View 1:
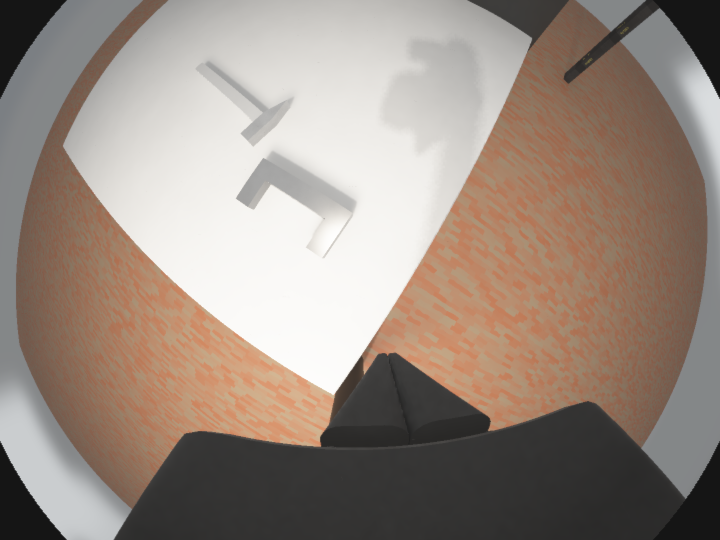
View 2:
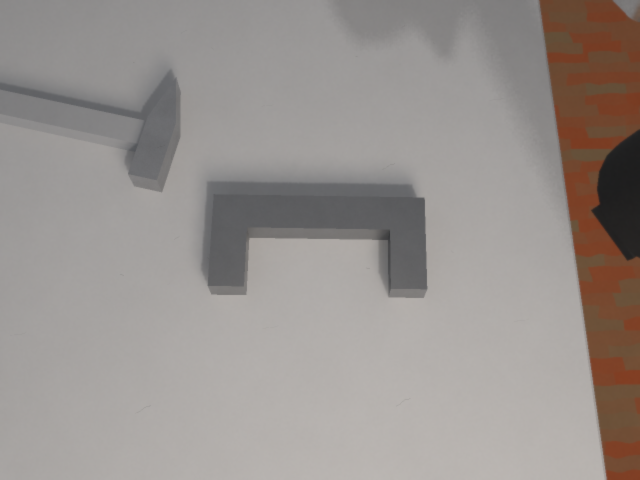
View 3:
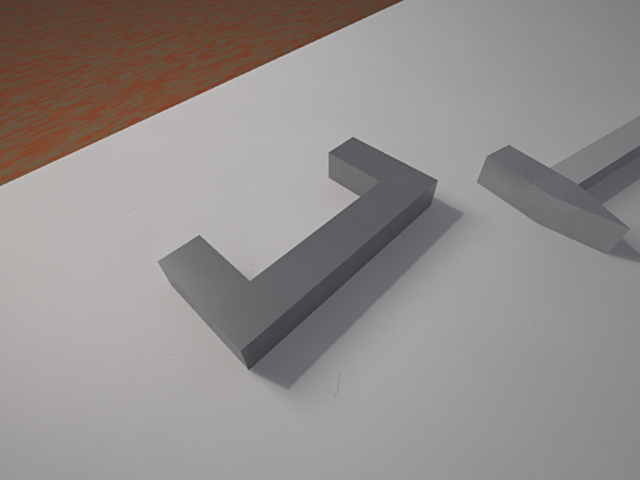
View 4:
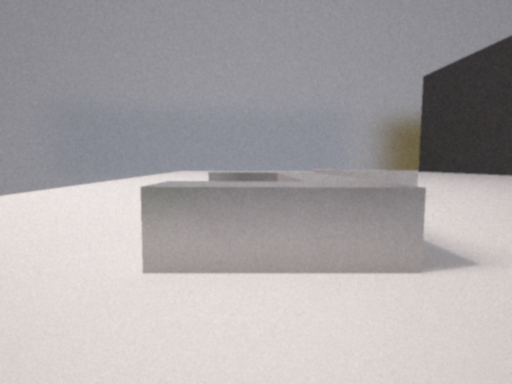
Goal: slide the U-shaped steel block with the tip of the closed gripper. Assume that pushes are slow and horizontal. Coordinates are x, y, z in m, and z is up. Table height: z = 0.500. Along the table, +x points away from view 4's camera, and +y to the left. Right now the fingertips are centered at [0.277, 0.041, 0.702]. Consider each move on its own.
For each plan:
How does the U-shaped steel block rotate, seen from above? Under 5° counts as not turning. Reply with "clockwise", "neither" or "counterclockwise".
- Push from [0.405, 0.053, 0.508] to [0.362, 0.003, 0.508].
counterclockwise
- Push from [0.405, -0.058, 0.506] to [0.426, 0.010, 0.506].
clockwise
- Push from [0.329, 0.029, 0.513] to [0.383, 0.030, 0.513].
clockwise
